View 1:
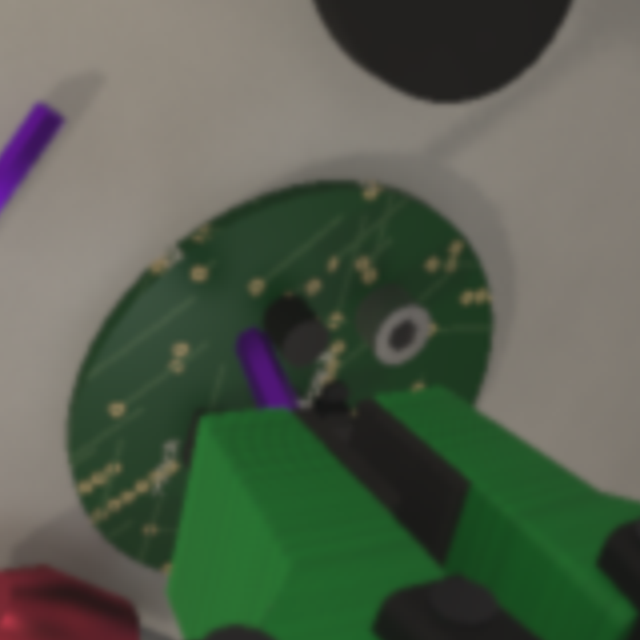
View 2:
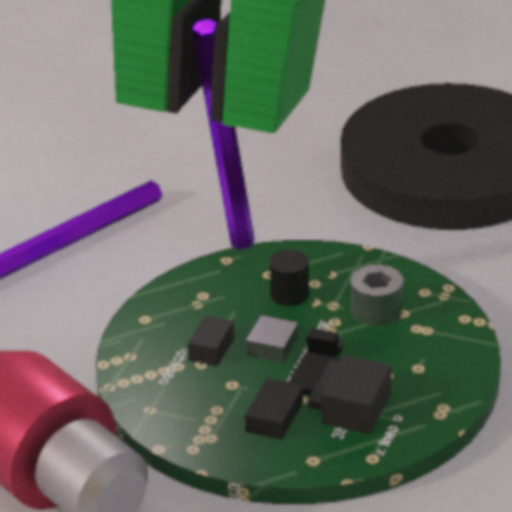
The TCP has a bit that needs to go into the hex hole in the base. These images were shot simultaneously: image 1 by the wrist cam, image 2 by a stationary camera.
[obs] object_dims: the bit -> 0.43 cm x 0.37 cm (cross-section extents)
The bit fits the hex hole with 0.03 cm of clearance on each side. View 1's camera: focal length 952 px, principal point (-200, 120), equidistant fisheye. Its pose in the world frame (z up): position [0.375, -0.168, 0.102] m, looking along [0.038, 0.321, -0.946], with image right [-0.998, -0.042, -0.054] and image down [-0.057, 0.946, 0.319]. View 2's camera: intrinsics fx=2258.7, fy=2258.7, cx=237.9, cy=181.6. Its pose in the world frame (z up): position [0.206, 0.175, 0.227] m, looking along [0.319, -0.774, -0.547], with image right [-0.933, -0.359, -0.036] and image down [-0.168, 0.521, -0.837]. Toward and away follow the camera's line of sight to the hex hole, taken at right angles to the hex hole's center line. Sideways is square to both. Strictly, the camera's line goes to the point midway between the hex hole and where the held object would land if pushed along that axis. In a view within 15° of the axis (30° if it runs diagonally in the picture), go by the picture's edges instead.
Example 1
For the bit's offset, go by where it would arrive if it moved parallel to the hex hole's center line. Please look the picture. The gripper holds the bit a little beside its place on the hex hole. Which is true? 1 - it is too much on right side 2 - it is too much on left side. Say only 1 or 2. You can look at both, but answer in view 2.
2

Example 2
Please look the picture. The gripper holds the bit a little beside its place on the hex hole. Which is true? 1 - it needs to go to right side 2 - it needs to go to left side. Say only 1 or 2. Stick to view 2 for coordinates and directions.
1

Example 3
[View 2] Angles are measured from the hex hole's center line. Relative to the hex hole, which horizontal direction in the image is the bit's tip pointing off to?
Right

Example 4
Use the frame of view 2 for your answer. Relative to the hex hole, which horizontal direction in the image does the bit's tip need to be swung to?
Left

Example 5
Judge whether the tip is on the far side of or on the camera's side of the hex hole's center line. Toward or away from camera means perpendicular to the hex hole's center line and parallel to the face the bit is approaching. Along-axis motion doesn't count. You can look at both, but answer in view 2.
Far side

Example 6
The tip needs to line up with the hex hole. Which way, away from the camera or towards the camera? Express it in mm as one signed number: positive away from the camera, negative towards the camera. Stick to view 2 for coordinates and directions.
-8.9

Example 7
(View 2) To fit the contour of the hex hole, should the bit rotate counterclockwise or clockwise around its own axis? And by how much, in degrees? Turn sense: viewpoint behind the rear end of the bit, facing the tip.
Hard to tell from this view: probably between 27° clockwise and 2° counterclockwise. A closer look or another angle would help.
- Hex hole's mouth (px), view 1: (403, 335)
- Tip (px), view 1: (250, 340)
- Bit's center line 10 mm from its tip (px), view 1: (271, 389)
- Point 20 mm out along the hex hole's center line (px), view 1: (480, 424)
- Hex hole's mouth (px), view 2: (376, 279)
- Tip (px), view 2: (243, 243)
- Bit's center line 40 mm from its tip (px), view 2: (206, 38)
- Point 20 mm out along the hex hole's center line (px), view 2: (376, 178)
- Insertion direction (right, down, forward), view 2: [0.04, 0.84, 0.55]
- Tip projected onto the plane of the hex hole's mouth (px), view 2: (243, 251)
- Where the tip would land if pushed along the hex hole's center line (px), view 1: (245, 333)

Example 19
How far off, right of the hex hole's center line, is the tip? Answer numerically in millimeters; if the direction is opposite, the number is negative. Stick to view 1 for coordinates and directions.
-15.2

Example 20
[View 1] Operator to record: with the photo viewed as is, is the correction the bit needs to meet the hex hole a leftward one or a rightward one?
Rightward
